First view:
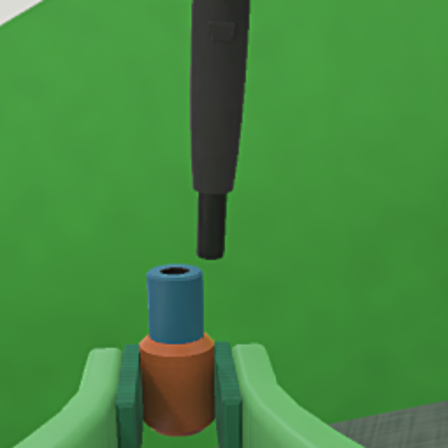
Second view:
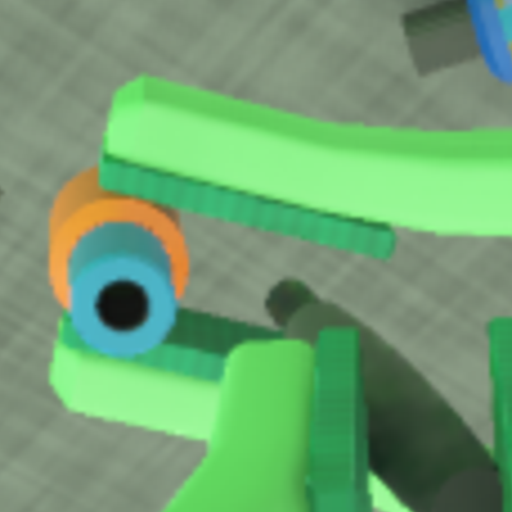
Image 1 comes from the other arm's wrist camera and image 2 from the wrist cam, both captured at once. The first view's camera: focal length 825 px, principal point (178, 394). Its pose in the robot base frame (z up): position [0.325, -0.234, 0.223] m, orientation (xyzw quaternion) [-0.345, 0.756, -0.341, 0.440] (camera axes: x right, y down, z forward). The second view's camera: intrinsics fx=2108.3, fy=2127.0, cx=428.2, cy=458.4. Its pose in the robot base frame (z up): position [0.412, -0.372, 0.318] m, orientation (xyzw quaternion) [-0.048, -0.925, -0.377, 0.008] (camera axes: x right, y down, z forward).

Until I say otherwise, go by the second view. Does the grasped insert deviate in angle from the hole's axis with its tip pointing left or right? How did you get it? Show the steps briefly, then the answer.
Tip at (288, 301)
30 mm back along its center line: (404, 432)
If it were straight, that would be at (338, 441)
The difference has a component of 67.7 px right
At about 16.0 px/mm, that's 67.7 / 16.0 = 4.2 mm
Its tail end leans asin(4.2 / 30) = 8° that way, so its tip points left
Answer: Left
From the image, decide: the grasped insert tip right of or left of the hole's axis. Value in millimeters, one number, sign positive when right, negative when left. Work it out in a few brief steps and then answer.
Tip at (288, 301), hole at (123, 306)
Gap along the axis ≈ 5.1 mm
Pushed straight in, it lands at (282, 282)
Its miss has a component of 160.3 px right
Scale that way ≈ 13.01 px/mm
Offset = 160.3 / 13.01 = 12.3 mm
Answer: 12.3
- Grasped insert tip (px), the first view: (210, 254)
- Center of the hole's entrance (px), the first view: (174, 270)
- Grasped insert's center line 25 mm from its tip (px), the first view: (219, 49)
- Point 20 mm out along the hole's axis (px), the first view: (170, 126)
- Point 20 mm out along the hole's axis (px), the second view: (131, 391)
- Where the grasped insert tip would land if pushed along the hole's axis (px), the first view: (210, 292)
